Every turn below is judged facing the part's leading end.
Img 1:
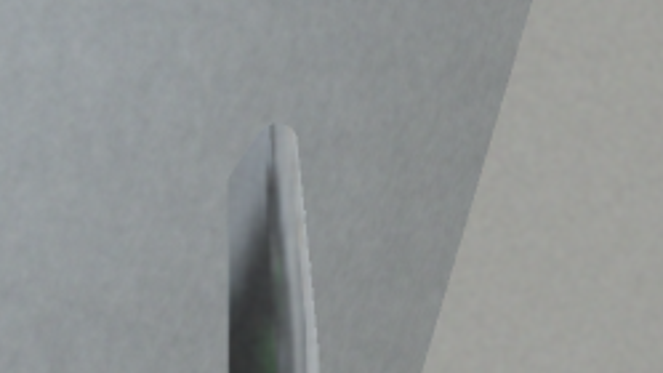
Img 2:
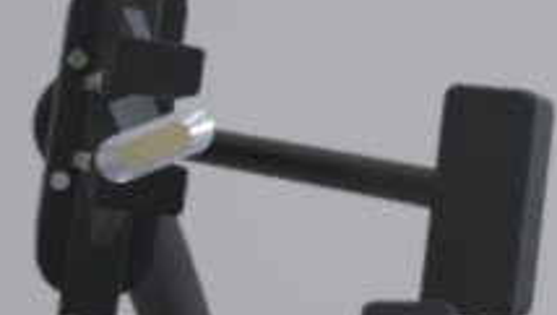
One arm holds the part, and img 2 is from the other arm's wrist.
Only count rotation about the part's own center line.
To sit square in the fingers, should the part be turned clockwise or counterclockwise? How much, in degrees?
clockwise, 30°

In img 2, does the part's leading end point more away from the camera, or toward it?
toward
